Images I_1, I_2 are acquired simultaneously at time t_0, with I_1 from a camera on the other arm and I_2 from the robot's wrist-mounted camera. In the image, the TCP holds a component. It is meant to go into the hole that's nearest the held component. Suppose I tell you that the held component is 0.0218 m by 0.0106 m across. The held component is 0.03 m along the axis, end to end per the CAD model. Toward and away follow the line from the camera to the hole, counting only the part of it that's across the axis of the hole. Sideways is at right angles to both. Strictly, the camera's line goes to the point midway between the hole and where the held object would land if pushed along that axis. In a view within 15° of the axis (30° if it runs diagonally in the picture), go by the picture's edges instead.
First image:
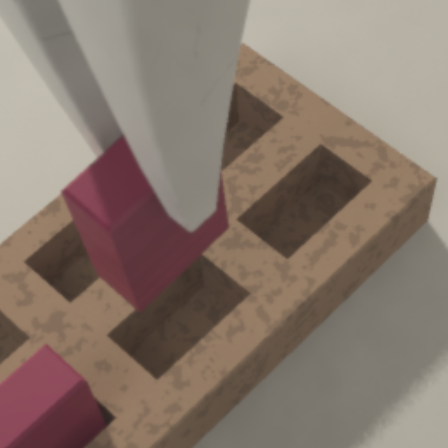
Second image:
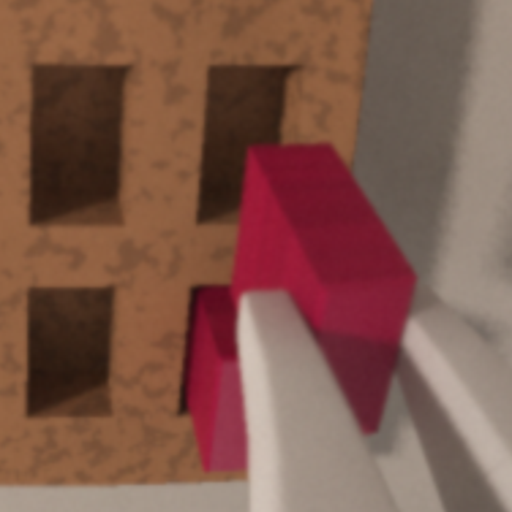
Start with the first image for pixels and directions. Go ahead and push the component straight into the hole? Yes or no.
No. Swing the component's tail end 6° to the far side, pivoting on its leading end. Then guide it straight in.
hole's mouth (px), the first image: [178, 314]
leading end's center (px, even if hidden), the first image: [164, 253]
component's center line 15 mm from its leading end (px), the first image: [152, 211]
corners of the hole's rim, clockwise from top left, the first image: [106, 335], [199, 251], [250, 293], [157, 380]
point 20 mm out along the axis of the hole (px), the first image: [167, 259]
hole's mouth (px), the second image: [249, 147]
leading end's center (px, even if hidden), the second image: [278, 216]
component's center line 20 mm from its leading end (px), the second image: [325, 310]
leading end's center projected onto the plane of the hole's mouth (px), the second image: [245, 147]
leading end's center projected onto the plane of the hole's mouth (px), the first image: [176, 312]
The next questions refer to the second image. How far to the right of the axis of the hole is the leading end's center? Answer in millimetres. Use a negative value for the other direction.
-0.6
